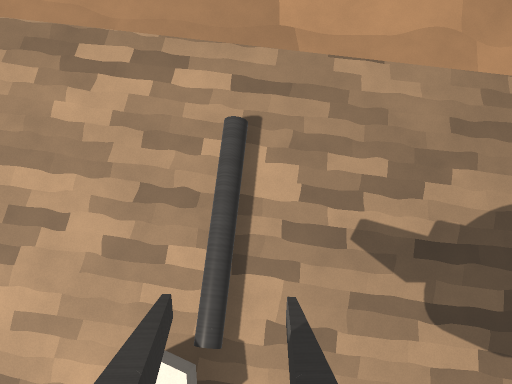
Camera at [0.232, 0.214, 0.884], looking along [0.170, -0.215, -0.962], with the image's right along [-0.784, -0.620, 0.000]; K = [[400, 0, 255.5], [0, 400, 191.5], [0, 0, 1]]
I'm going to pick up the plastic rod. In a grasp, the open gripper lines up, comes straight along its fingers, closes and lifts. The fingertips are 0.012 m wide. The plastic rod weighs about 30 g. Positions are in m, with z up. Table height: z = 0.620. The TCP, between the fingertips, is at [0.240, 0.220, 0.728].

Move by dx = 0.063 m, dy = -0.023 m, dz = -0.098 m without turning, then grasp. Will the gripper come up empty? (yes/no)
yes

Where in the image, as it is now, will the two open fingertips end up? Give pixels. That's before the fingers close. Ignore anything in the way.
[153, 214] and [219, 215]

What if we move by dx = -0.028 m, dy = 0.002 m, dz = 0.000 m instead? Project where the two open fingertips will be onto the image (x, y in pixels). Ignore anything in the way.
[227, 358] and [346, 361]

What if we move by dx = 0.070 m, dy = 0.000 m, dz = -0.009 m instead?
[54, 199] and [154, 202]
